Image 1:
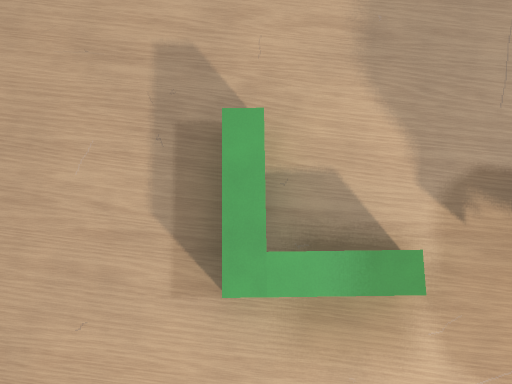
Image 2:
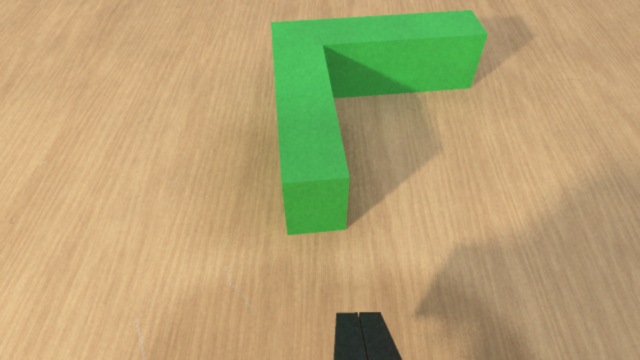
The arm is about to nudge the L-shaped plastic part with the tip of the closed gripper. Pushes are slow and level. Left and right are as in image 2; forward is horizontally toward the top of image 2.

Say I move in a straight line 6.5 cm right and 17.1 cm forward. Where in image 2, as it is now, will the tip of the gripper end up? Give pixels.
[465, 7]

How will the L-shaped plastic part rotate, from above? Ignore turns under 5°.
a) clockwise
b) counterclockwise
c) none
b

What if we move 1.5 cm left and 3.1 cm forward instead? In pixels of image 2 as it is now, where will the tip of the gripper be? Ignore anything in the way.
[303, 239]
